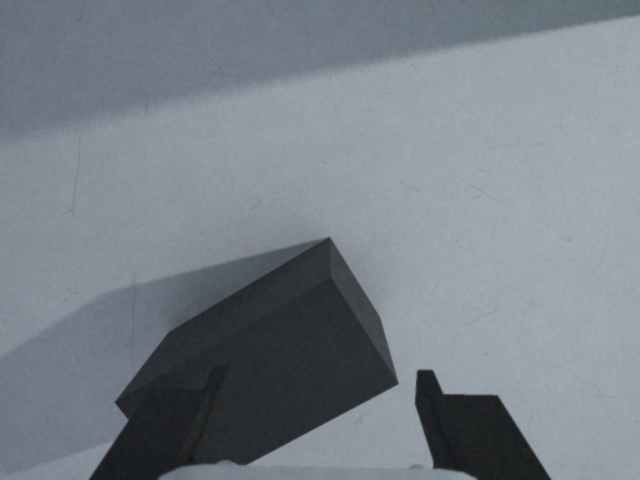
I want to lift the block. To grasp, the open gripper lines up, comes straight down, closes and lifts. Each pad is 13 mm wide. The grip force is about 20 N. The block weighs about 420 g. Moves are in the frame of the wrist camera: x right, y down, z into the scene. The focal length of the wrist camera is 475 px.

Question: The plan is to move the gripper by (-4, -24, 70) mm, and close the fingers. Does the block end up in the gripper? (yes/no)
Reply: no
